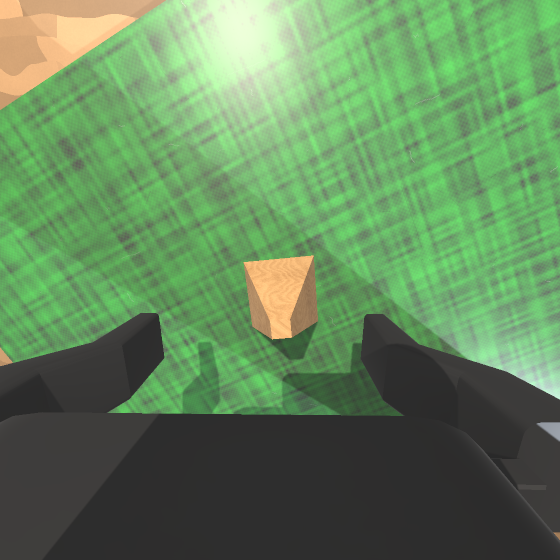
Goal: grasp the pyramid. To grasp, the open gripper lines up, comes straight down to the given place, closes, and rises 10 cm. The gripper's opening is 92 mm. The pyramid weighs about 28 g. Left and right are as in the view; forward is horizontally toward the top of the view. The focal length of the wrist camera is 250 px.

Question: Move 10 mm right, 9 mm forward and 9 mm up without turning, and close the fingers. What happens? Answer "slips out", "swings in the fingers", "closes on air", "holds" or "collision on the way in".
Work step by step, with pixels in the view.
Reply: Open fingertips: [174, 328] and [396, 330]
Their height above the table: 64 mm
Way in: clear.
Between the pads: nothing. They close 8 mm short of it.
Answer: closes on air

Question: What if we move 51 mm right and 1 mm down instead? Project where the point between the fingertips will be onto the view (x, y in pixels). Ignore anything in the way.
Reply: [372, 337]

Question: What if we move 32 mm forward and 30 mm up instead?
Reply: [251, 290]

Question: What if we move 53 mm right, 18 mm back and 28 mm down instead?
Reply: [357, 343]

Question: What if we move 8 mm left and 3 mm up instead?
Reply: [243, 341]

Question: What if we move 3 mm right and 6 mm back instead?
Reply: [267, 348]

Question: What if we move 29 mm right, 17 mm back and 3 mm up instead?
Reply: [324, 373]

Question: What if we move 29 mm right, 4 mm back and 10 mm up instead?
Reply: [327, 358]

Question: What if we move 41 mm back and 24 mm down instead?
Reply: [266, 381]
